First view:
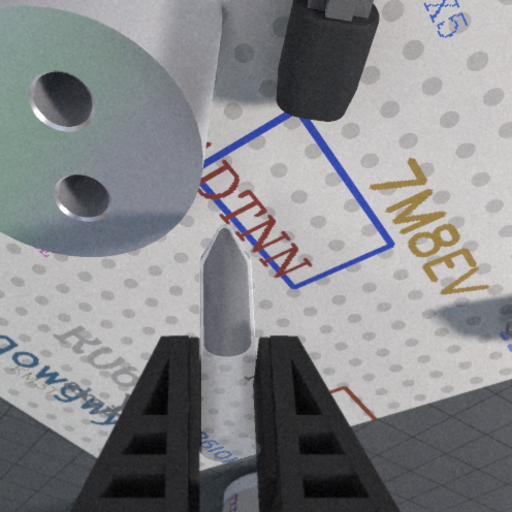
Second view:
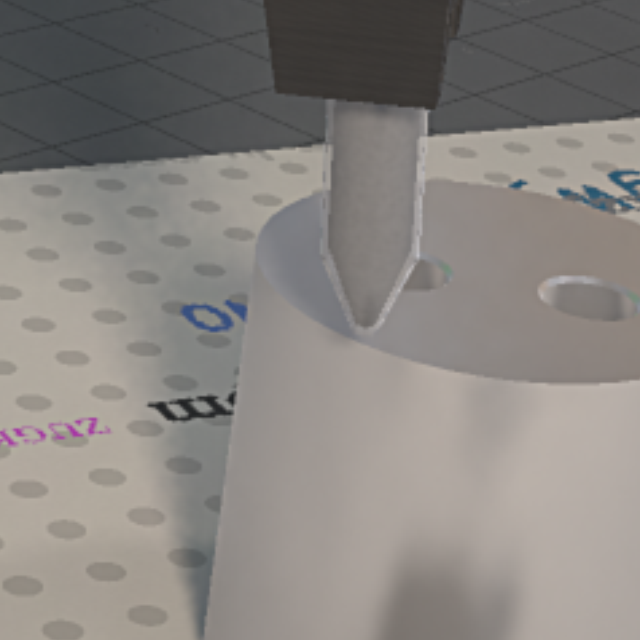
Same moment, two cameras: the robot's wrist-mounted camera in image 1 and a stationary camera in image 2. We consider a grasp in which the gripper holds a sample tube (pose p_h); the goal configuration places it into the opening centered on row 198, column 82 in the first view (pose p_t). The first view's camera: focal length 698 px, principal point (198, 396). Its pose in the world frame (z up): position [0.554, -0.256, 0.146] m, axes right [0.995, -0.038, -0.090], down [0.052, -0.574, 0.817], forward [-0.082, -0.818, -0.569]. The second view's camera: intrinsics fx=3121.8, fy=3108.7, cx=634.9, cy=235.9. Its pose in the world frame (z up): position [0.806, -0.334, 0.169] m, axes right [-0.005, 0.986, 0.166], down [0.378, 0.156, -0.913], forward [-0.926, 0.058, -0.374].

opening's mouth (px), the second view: (400, 268)
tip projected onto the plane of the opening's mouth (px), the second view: (358, 375)
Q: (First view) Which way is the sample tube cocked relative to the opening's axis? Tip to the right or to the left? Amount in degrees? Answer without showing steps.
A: left, 6°
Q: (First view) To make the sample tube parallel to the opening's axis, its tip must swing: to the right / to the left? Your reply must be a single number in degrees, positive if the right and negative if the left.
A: 6
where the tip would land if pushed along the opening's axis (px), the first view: (226, 211)
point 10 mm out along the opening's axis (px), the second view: (414, 175)
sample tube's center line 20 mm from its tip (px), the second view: (376, 132)
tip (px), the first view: (224, 228)
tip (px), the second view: (364, 330)
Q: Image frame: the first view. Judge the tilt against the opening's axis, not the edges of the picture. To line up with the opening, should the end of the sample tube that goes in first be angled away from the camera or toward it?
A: away
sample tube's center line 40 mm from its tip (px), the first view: (229, 427)
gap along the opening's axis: 4.6 mm
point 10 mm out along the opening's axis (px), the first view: (72, 236)
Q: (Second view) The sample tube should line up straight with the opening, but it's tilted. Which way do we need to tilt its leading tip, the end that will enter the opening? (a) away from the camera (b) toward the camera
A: b
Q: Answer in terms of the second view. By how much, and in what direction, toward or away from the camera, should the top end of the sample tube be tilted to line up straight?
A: 5° away from the camera
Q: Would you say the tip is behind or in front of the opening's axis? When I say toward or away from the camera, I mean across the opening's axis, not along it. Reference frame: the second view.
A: in front
